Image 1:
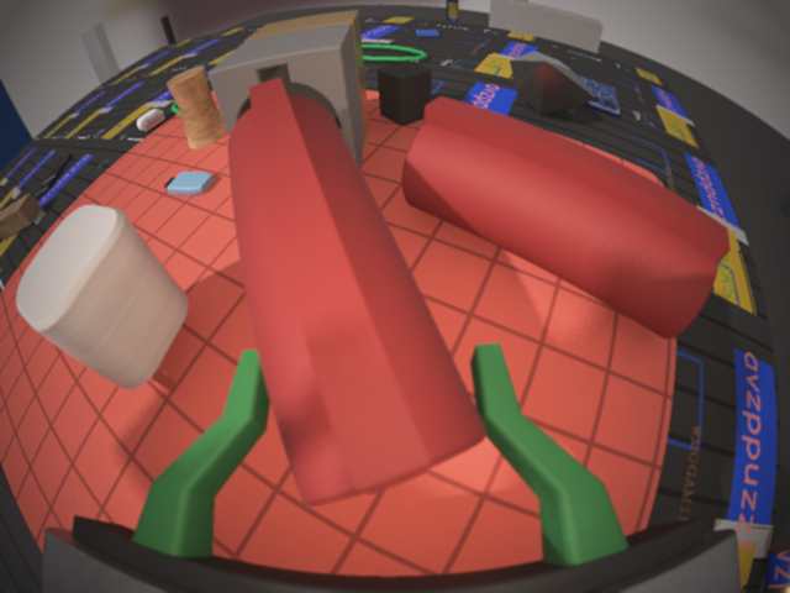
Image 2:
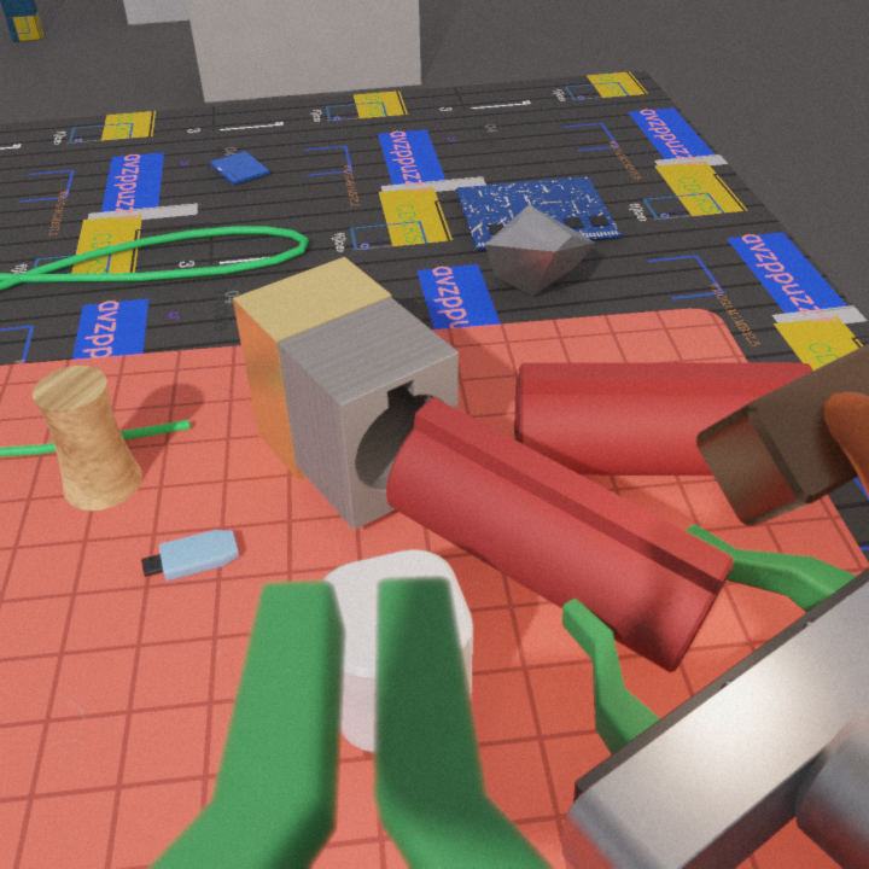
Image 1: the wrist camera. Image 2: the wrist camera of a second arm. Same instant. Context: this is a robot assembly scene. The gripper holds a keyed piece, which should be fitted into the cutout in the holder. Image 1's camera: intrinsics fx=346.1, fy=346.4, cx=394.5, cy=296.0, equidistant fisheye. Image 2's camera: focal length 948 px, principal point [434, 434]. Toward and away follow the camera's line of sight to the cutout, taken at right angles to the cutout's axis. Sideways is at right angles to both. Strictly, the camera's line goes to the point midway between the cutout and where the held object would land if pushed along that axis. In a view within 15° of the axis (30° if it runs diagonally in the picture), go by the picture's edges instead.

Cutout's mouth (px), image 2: [404, 444]
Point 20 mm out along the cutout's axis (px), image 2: [437, 476]
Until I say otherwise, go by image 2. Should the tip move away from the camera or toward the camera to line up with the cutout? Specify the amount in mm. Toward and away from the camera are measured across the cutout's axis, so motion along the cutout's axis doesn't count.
0 mm
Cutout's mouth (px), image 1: [287, 131]
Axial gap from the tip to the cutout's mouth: 8 mm
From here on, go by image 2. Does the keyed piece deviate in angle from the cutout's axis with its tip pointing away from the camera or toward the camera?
Toward
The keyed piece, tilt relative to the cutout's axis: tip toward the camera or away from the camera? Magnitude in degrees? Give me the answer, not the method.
Toward, 16.7°
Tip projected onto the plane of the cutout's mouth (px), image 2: [404, 444]
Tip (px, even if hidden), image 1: [283, 143]
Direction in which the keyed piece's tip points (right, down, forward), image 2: [-0.82, -0.45, 0.35]
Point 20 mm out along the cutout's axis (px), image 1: [275, 162]
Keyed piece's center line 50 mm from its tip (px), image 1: [315, 250]
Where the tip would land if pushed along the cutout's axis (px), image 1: [287, 132]
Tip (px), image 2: [417, 457]
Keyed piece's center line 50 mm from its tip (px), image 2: [542, 527]
